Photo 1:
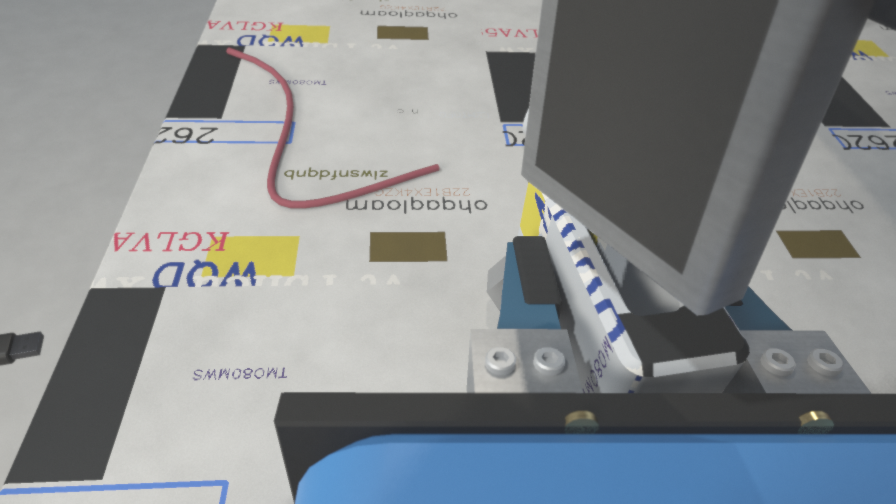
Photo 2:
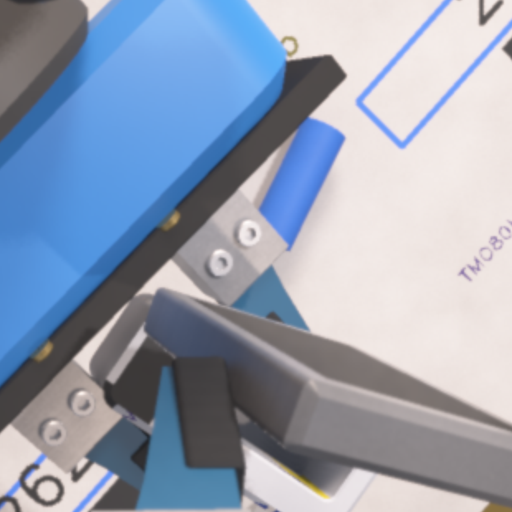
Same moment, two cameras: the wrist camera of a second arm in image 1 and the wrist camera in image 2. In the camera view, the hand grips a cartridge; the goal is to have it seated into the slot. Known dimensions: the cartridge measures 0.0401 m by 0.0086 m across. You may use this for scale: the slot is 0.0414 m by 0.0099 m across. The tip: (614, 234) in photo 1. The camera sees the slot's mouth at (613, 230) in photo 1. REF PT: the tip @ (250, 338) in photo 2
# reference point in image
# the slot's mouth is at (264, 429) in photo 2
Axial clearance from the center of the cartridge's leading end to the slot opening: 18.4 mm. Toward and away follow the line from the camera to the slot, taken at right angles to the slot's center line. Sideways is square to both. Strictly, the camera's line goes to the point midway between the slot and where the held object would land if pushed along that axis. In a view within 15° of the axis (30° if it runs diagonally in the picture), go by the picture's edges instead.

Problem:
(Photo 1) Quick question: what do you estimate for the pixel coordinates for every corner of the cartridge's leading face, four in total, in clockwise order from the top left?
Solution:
(527, 182), (555, 174), (728, 302), (696, 315)

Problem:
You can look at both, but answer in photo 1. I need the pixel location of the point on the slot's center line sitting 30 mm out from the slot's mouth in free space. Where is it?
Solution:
(661, 97)

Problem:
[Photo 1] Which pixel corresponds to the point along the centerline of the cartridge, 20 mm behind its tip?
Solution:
(646, 109)

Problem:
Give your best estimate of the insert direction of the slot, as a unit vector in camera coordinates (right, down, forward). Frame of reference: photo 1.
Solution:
[-0.06, 0.69, 0.72]

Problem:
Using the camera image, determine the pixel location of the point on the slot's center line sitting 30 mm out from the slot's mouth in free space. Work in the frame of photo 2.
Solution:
(310, 467)

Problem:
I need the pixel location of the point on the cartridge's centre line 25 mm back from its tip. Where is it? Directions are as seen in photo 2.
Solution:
(310, 374)

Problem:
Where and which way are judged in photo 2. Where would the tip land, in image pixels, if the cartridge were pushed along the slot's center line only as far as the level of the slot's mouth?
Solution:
(227, 326)

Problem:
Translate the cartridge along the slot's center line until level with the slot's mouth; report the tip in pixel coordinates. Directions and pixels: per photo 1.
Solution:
(587, 309)

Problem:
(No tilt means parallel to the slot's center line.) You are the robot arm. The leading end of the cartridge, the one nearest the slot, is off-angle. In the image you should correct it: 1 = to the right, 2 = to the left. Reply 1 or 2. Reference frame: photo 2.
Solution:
1

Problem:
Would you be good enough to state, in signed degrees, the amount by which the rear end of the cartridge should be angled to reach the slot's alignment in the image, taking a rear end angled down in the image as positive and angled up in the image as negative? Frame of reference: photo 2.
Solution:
-5.9°

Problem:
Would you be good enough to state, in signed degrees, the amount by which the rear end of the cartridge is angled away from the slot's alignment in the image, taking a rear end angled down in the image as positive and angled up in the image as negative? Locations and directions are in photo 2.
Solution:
+5.9°

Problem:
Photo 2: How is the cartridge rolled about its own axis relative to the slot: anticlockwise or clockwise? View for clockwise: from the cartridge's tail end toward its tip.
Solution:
anticlockwise

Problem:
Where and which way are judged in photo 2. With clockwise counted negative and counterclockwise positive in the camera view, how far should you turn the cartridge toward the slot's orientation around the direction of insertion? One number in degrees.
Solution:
-17.2°

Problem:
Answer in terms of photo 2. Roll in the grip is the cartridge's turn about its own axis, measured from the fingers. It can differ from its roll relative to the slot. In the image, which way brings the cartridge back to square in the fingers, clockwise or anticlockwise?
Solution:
anticlockwise

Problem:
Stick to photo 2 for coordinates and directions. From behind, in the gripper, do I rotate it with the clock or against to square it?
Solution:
against

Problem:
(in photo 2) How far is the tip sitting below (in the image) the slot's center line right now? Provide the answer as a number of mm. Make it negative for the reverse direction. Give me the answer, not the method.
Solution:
-20.8

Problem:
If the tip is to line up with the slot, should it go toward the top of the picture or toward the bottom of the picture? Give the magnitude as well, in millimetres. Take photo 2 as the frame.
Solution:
down, 20.8 mm

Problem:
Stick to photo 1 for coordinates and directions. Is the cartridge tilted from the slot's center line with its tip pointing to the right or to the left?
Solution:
right
